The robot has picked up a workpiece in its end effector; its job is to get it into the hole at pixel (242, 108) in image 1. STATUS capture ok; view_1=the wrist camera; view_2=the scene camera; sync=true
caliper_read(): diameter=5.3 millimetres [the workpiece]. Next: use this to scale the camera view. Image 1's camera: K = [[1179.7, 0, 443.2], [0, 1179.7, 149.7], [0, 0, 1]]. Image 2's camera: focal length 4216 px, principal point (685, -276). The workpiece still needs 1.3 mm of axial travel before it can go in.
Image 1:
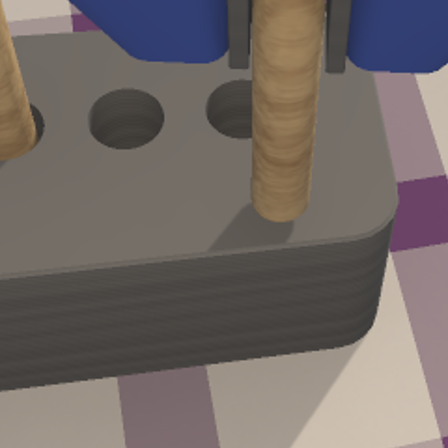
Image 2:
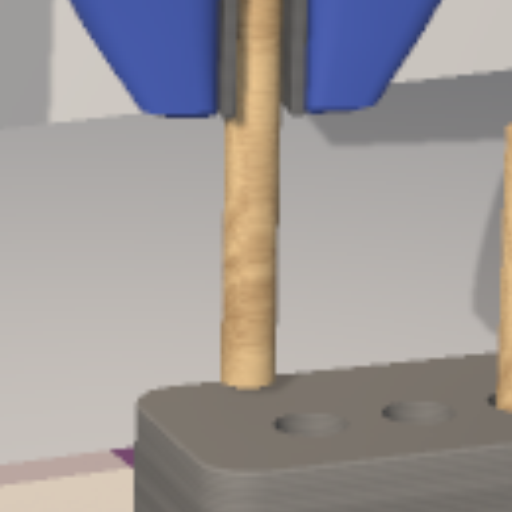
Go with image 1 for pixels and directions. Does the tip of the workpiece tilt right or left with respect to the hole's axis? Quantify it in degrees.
0°
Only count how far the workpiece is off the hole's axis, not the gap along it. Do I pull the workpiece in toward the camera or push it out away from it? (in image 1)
Push it out away from the camera, 10.8 mm.
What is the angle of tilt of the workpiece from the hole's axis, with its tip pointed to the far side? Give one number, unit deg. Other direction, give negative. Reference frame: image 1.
0
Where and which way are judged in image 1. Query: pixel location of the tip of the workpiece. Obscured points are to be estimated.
(280, 197)
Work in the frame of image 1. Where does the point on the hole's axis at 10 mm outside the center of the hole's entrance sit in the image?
(241, 44)
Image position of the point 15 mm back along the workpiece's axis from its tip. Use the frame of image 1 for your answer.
(284, 100)
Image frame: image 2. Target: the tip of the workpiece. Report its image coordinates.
(248, 379)
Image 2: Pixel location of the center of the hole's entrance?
(311, 424)
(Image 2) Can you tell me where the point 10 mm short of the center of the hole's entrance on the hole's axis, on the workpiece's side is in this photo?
(313, 322)
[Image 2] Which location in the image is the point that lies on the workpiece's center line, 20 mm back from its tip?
(251, 177)
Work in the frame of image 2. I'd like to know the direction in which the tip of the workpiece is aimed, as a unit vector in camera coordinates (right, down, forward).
[-0.03, 0.99, 0.15]
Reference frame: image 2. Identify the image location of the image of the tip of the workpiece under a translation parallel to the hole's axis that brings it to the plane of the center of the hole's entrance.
(247, 392)
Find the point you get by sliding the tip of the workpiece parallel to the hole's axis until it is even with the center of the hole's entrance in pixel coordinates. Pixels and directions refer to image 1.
(280, 204)
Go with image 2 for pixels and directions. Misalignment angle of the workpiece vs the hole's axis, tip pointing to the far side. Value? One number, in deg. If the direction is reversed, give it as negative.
0
